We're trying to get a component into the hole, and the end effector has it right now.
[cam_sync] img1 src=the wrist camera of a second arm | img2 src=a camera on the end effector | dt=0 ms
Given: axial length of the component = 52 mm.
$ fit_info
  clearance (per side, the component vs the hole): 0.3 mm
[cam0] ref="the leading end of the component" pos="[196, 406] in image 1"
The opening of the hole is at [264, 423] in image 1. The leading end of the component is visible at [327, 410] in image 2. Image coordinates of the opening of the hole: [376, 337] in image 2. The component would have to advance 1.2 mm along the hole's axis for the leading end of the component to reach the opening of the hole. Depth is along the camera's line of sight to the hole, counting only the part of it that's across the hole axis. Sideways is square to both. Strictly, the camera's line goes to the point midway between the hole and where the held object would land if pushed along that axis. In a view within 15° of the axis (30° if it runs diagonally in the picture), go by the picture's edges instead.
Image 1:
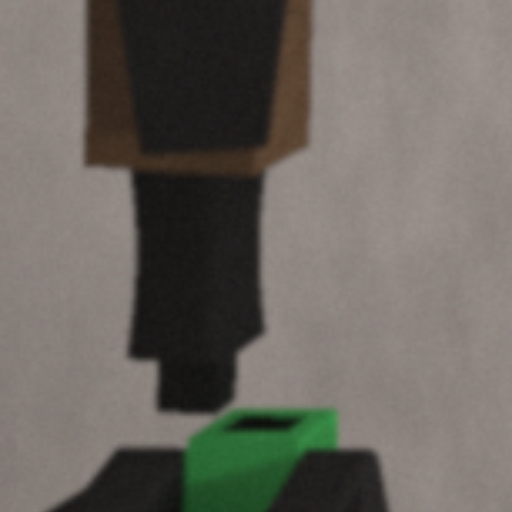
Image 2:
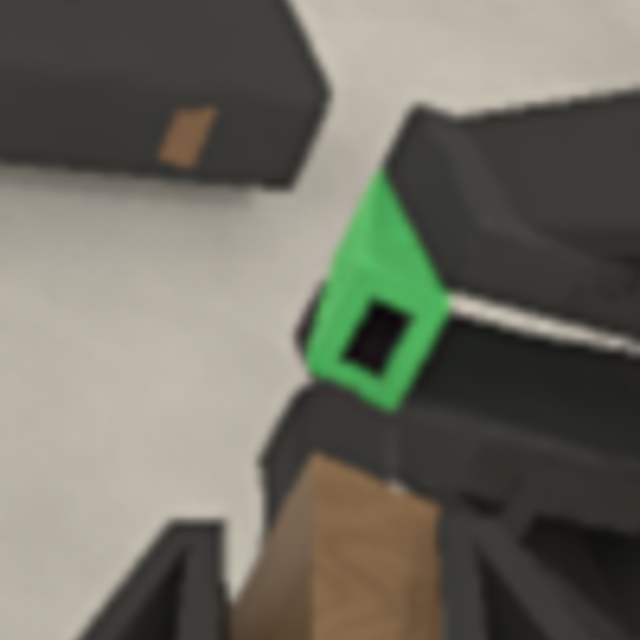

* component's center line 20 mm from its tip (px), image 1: [200, 200]
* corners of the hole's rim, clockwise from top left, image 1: [219, 430], [242, 415], [309, 416], [287, 431]
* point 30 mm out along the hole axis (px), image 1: [275, 104]
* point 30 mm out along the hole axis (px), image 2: [338, 523]
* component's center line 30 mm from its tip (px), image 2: [328, 607]
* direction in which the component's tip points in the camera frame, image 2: [0.02, -0.51, 0.86]
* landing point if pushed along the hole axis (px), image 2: [329, 403]
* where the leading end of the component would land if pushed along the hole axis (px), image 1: [196, 419]

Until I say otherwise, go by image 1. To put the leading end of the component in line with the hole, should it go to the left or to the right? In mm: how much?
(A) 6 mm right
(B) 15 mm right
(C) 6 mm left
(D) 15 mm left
A

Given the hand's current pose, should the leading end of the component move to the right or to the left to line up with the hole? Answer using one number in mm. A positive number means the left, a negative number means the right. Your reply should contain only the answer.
-6

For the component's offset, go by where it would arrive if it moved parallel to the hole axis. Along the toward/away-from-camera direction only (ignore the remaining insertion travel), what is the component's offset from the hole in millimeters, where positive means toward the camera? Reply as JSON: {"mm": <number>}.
{"mm": -4}

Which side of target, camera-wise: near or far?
Far.

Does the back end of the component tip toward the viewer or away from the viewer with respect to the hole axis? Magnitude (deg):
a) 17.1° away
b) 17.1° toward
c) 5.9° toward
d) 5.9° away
c

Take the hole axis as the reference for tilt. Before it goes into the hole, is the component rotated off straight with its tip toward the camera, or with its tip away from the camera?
It's rotated with its tip away from the camera.

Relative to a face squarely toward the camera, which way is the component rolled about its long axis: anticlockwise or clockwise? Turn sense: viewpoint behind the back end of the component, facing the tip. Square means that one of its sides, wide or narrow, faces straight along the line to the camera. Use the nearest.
clockwise

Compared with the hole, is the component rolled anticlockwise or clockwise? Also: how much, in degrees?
clockwise, 1.1°

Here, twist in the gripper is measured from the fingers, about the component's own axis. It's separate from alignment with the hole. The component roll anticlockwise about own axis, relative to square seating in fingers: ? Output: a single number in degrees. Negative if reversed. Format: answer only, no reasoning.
-26.4

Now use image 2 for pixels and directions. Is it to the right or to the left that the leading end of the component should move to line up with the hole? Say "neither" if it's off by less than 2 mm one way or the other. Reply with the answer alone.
right
